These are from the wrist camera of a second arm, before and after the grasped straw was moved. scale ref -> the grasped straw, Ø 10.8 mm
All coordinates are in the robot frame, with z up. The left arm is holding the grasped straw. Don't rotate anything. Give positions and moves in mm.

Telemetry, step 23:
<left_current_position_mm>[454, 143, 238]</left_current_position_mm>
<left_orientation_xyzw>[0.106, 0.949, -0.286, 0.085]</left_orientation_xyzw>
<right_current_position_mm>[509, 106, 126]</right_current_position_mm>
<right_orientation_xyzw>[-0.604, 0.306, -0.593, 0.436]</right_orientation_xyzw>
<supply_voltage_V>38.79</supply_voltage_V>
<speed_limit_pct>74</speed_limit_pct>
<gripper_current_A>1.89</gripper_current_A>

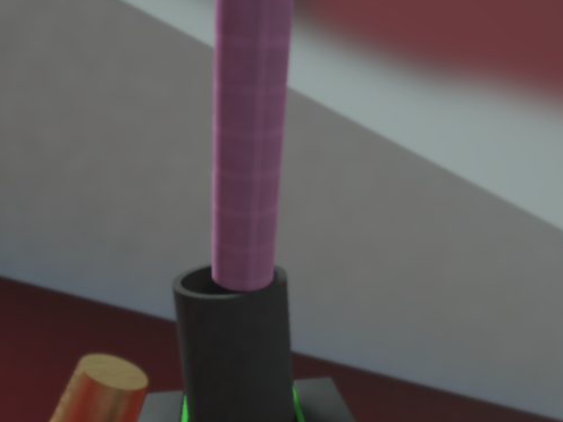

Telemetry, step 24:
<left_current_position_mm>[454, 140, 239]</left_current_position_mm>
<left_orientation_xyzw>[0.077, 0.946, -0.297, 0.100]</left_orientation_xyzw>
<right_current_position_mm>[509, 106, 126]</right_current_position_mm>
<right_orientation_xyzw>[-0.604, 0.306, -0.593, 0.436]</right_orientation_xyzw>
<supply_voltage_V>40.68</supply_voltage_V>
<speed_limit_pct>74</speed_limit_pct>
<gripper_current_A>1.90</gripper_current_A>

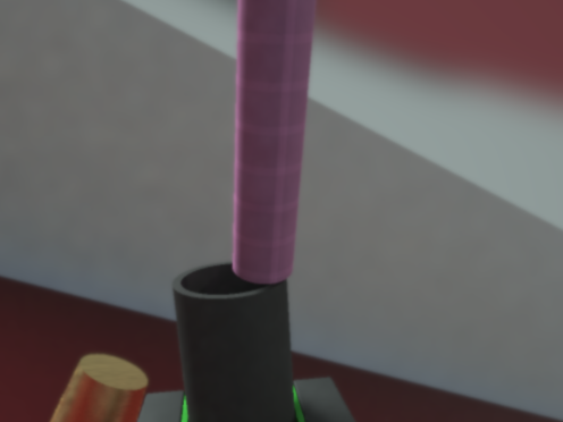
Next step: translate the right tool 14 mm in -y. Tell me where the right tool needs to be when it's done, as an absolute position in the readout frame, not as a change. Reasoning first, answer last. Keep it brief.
Now at [509, 106, 126]
Move by [0, -14, 0]
x: 509 + 0 = 509
y: 106 - 14 = 92
z: 126 + 0 = 126
Final answer: [509, 92, 126]
